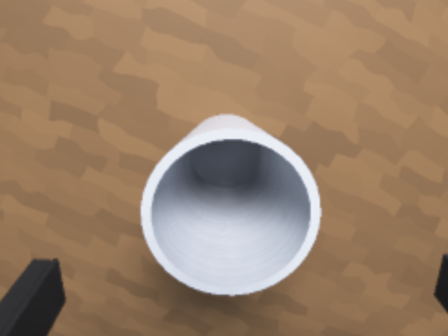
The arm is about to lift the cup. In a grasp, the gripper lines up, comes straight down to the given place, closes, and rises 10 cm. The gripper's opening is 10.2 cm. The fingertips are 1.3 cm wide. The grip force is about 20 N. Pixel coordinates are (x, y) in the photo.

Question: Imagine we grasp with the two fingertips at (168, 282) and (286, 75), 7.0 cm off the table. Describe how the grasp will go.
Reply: It's held firmly, and lifts cleanly.
